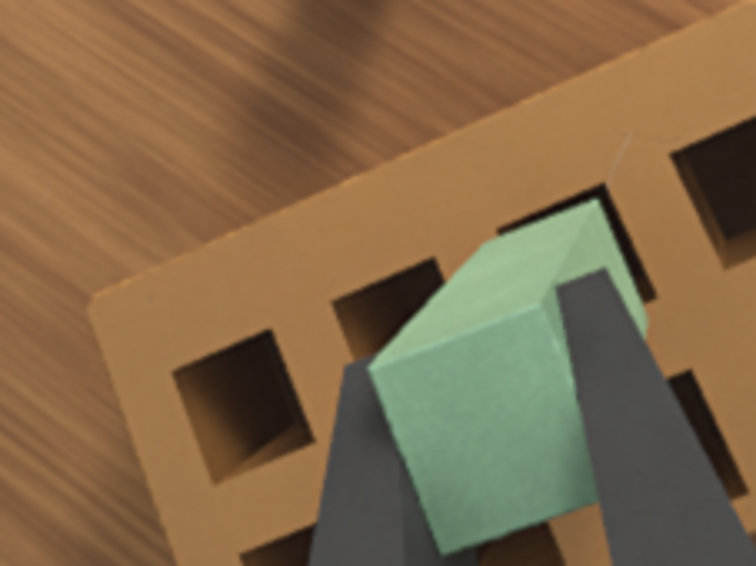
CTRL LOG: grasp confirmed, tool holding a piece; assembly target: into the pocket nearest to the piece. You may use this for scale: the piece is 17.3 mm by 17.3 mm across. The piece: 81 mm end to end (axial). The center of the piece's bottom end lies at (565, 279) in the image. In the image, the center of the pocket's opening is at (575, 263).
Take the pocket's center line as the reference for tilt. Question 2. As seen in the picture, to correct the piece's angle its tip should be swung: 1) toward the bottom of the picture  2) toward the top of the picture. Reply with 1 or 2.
1
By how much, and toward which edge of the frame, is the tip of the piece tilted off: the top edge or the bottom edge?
3° toward the top edge
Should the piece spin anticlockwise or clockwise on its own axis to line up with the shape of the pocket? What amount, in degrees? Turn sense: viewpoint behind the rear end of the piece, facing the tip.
2° anticlockwise
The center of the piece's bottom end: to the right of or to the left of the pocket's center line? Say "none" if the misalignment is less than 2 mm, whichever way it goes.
none
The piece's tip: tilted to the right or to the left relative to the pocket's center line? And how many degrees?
1° left
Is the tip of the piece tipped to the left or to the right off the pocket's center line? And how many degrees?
1° left
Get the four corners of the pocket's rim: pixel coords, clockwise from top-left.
(495, 229), (604, 181), (659, 298), (547, 345)
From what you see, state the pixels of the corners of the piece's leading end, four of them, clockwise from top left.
(485, 242), (597, 198), (648, 318), (533, 361)
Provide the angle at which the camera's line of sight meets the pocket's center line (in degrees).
8
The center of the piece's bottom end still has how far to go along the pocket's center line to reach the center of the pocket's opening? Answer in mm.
Can't tell exactly when looking along the axis: about 0 to 24 mm. A look from the side would settle it.
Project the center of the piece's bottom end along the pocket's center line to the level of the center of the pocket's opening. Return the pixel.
(577, 265)
